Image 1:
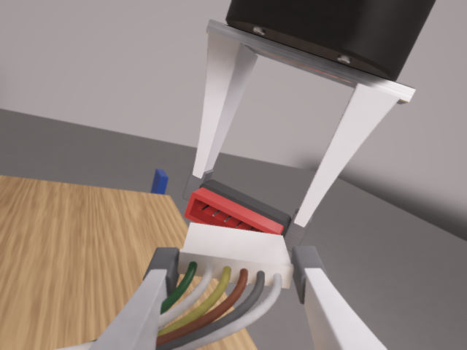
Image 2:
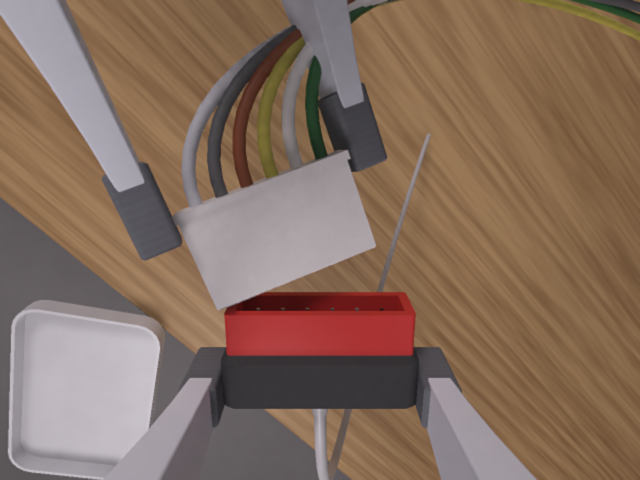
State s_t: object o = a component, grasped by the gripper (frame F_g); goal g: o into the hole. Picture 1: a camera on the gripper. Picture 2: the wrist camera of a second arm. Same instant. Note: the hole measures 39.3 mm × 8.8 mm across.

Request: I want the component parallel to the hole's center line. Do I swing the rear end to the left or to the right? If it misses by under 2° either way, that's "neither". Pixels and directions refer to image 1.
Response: left
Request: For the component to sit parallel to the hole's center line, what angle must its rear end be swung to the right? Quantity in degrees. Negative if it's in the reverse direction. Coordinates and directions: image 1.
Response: -18
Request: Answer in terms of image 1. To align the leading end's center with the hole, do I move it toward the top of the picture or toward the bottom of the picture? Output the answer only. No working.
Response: up
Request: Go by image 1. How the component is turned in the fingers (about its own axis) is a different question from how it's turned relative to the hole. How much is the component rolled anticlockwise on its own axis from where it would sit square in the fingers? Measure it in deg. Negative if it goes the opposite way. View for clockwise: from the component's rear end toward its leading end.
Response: -10
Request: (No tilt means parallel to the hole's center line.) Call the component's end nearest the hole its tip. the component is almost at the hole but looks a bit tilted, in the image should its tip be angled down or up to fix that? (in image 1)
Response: its tip should be angled down.
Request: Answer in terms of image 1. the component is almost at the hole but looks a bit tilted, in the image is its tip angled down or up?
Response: its tip is angled up.
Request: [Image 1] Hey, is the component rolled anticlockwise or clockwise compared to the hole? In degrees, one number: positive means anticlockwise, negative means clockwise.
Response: 11
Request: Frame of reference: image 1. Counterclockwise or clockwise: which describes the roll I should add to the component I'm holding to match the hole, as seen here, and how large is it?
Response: Clockwise, 11°.
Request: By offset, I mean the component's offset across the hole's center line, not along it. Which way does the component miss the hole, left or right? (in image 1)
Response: right
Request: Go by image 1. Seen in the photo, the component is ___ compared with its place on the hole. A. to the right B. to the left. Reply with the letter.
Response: A
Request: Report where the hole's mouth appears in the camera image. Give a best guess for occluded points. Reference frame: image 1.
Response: (229, 225)
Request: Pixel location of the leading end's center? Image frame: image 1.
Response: (235, 237)
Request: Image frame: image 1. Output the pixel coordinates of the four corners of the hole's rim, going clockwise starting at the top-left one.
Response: (194, 197), (273, 236), (265, 253), (189, 214)
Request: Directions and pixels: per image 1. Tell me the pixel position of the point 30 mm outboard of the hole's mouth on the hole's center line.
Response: (202, 252)
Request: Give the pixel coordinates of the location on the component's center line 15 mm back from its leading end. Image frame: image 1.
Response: (235, 257)
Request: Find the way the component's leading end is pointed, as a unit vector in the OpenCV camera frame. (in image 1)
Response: [0.00, -0.31, 0.95]
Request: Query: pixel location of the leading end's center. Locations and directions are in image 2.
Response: (296, 273)
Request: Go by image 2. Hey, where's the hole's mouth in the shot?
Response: (319, 302)
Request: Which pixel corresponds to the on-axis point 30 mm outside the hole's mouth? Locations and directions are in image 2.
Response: (319, 178)
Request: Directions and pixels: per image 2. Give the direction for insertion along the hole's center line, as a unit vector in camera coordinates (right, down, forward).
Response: [0.00, 0.96, 0.28]
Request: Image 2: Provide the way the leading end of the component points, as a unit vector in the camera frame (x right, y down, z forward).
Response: [0.34, 0.91, 0.25]
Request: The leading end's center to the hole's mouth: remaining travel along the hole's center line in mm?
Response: 7.4 mm
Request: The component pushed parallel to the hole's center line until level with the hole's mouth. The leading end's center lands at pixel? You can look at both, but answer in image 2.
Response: (296, 302)
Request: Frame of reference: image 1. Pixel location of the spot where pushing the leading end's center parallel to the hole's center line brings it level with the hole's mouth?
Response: (240, 231)
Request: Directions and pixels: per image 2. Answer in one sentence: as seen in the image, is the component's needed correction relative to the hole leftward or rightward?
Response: Its needed correction is rightward.
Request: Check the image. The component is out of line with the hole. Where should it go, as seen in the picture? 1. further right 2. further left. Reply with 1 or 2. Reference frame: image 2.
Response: 1
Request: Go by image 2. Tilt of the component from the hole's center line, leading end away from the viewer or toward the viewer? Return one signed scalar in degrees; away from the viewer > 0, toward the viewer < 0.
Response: -1
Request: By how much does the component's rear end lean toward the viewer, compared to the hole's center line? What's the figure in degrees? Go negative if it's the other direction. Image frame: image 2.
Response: -1
